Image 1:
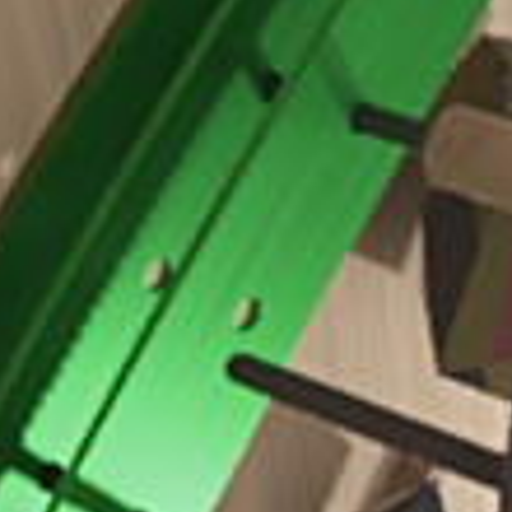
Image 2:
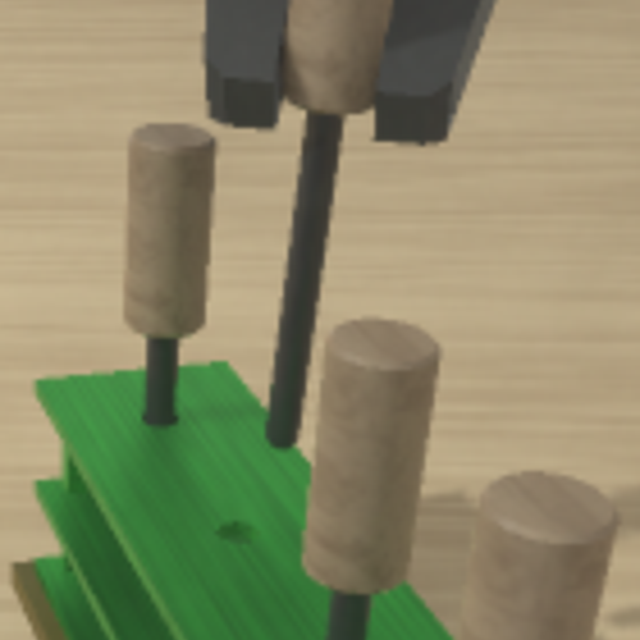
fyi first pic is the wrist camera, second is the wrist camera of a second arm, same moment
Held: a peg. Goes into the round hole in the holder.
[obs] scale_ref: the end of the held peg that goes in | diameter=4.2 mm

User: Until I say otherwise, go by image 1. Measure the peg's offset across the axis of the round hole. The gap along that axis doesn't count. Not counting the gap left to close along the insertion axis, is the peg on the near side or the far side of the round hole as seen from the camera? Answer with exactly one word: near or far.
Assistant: near

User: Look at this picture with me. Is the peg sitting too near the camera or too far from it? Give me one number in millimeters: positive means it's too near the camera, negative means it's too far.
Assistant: +8.8 mm

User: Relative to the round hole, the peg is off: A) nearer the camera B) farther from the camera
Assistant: A

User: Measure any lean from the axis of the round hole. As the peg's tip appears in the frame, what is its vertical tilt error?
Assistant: Tip tilted down

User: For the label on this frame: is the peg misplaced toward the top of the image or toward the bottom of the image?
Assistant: Bottom

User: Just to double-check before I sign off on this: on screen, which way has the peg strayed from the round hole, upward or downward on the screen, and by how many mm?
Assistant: Downward, 6.2 mm
